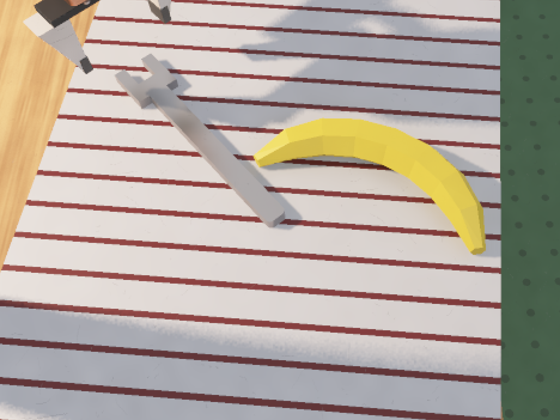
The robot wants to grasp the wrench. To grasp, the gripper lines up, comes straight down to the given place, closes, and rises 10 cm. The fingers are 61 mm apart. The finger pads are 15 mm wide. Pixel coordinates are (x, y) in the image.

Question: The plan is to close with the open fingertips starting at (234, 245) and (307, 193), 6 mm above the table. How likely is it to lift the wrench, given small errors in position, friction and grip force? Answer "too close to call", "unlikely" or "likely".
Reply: too close to call
